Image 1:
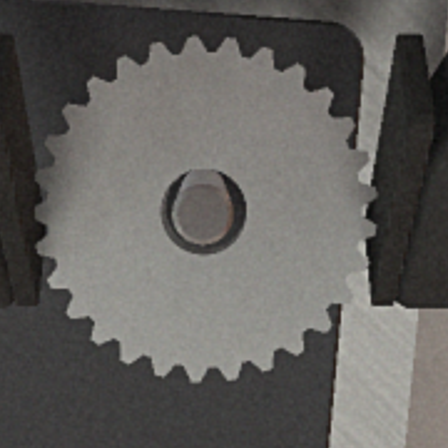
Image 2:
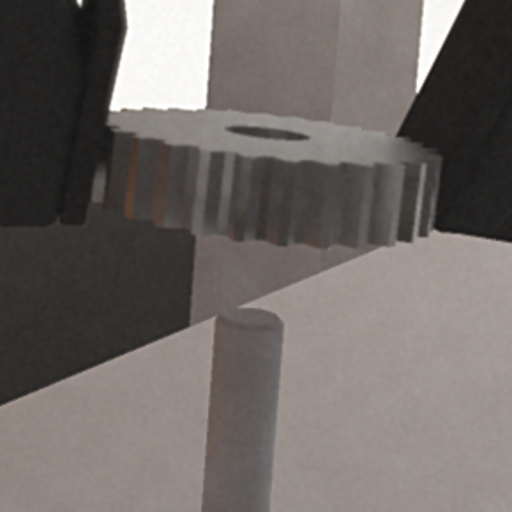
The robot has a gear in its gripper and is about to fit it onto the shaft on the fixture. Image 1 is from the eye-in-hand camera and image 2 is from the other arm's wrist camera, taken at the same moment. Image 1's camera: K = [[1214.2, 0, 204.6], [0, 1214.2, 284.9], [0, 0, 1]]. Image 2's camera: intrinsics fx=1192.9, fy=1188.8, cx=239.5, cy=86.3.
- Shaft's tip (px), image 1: x=202, y=214
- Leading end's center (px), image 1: x=206, y=207
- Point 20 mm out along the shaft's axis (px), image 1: x=202, y=229
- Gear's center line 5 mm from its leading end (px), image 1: x=204, y=210
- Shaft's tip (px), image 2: x=250, y=315
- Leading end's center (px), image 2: x=258, y=205
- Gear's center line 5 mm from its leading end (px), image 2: x=264, y=155
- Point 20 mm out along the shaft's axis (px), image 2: x=264, y=117
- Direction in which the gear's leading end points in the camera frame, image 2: [-0.11, 0.99, 0.09]
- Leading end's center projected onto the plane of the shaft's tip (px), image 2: x=250, y=320
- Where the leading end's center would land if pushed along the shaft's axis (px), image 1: x=206, y=201
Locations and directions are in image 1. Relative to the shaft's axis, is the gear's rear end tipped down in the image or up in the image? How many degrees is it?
1° up
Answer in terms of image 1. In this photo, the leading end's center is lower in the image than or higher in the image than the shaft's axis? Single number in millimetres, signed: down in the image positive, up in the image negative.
-1.5
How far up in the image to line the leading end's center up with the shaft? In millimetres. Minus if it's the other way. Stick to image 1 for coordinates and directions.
-1.5
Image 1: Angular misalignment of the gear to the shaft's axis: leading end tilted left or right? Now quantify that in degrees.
2° right
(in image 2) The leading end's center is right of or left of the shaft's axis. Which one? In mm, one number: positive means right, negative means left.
0.1
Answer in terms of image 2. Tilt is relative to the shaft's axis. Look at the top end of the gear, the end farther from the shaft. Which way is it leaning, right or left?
Right
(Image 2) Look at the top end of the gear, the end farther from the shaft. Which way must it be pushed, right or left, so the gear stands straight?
Left
